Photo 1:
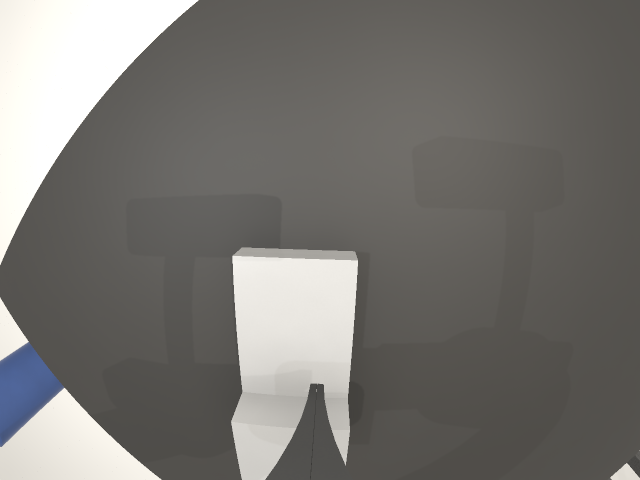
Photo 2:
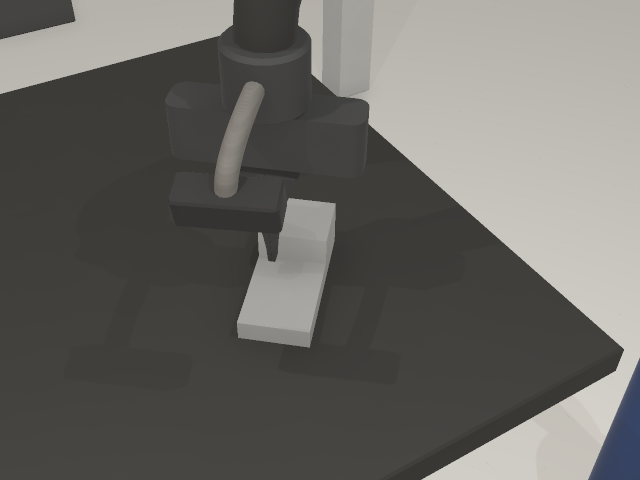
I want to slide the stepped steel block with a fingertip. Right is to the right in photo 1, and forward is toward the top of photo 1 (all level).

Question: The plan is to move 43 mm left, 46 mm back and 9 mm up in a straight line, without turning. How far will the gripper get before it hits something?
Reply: About 18 mm
